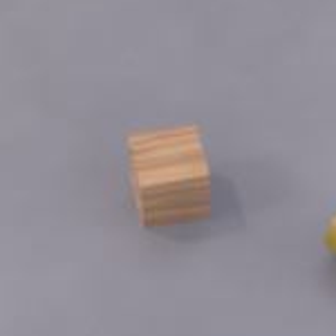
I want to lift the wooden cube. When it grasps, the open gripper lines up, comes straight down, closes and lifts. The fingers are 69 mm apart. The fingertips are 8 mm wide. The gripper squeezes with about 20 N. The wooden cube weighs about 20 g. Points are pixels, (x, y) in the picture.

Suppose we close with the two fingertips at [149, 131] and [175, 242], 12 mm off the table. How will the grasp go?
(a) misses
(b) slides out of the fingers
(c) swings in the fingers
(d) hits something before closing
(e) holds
e
